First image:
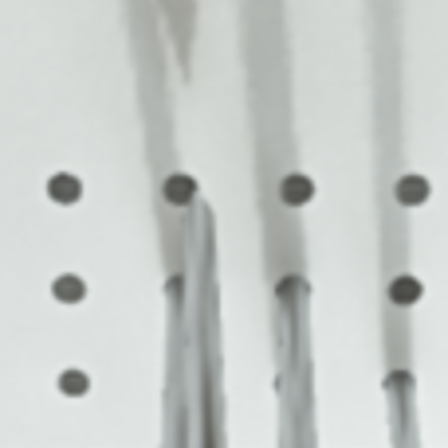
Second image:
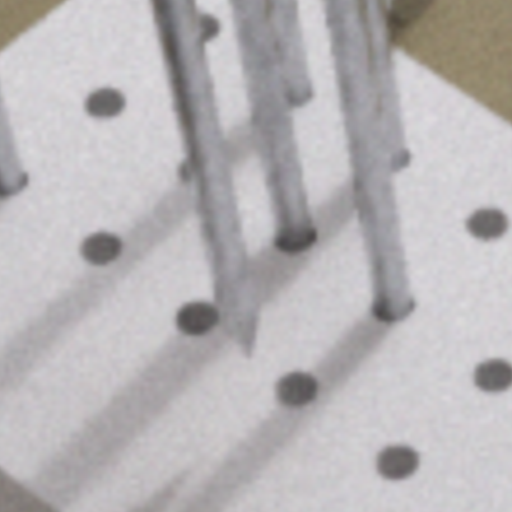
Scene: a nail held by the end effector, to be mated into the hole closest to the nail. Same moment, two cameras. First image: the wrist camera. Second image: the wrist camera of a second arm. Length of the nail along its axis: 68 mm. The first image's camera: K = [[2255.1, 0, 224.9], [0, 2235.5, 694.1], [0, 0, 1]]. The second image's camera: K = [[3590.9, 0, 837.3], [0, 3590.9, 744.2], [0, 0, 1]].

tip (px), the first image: (197,192)
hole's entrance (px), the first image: (180,189)
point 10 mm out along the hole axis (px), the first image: (178,256)
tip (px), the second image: (248,356)
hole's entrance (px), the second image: (295,388)
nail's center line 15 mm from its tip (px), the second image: (212,189)
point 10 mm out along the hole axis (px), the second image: (275,287)
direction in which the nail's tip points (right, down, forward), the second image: [0.00, 0.56, 0.83]
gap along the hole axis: 4 mm
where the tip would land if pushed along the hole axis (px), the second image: (257,398)
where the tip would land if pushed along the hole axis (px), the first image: (198,165)

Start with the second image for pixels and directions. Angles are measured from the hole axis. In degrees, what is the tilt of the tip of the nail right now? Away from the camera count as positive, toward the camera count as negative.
-2.2°

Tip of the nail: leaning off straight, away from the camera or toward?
Toward

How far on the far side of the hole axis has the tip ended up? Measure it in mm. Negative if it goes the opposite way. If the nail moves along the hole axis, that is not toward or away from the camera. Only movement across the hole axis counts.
0

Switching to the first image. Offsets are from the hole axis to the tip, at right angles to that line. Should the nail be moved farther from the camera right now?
Yes
